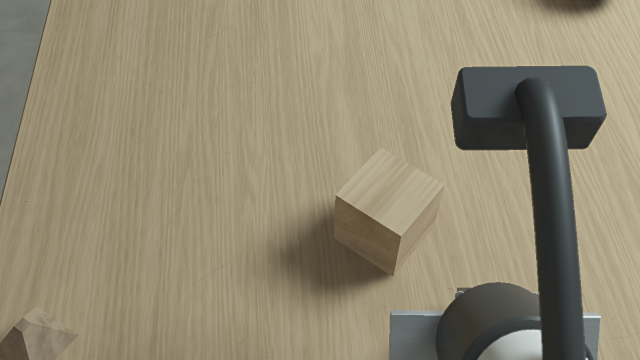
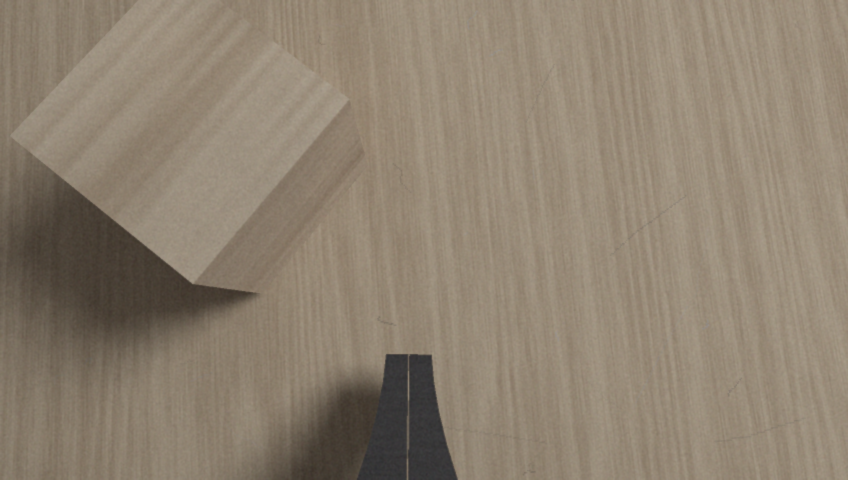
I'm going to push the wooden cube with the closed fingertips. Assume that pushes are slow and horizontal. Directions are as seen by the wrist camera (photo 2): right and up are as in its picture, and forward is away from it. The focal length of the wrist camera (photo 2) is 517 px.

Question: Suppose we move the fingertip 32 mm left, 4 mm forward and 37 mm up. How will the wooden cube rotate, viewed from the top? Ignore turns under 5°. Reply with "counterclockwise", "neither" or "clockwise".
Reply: neither
